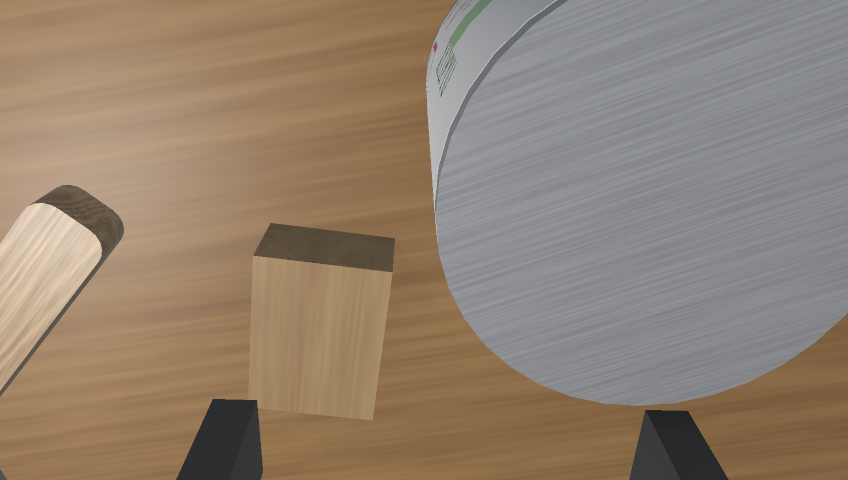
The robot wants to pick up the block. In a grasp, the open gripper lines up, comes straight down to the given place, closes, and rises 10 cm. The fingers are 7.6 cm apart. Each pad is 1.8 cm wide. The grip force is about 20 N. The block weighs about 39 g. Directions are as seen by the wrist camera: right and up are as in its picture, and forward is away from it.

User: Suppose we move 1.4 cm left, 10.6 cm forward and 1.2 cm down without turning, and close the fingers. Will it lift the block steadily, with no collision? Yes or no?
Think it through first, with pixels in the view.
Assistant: Open fingertips: [296, 377] and [501, 382]
Their height above the table: 0.9 cm
Way in: a finger hits the block at [265, 387].
Answer: No
